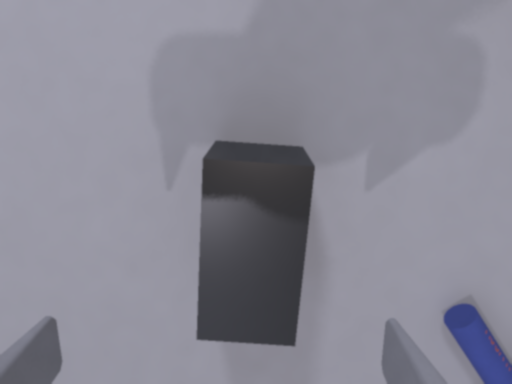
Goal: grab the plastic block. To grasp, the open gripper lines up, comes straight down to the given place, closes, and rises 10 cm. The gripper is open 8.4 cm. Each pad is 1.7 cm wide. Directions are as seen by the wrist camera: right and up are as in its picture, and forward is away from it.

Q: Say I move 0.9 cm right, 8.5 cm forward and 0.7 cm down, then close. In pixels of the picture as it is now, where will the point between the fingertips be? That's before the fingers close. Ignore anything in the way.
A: (255, 290)

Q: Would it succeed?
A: Yes
